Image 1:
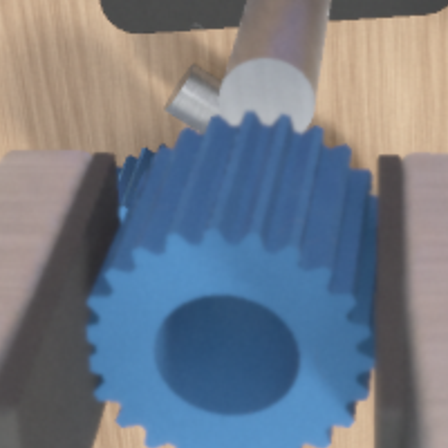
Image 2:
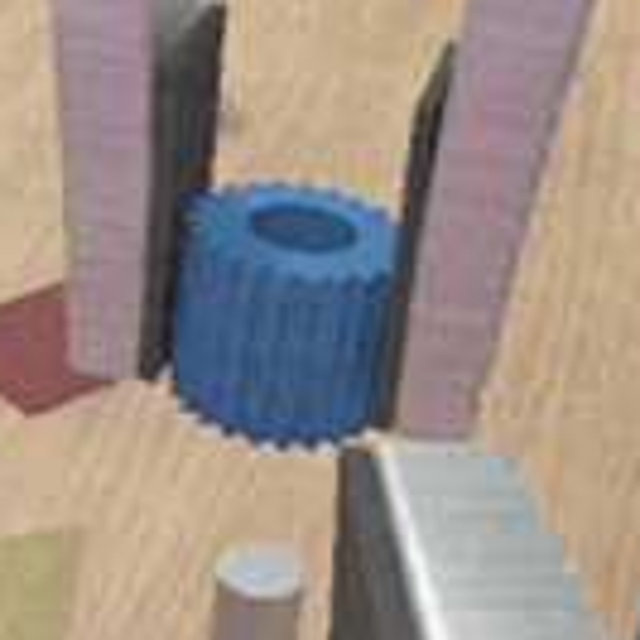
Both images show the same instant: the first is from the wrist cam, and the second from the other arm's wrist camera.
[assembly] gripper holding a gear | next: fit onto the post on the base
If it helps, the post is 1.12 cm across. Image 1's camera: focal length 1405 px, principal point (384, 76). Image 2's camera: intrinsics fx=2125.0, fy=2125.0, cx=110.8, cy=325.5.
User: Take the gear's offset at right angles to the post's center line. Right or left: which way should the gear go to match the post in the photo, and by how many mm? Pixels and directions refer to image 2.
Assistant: Right, 1.1 mm
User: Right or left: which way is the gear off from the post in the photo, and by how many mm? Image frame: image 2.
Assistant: Left, 1.1 mm
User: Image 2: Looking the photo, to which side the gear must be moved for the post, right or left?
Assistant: Right
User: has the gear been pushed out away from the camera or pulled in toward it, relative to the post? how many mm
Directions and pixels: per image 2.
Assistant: pushed out away from the camera, 2.7 mm
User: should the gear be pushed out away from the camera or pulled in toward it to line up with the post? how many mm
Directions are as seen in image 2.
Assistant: pulled in toward the camera, 2.7 mm
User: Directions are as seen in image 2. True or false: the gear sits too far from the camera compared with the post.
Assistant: True
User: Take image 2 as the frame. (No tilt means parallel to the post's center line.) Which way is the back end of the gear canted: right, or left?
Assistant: It's canted right.
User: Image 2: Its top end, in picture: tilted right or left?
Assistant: right
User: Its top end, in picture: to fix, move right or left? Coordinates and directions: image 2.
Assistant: left
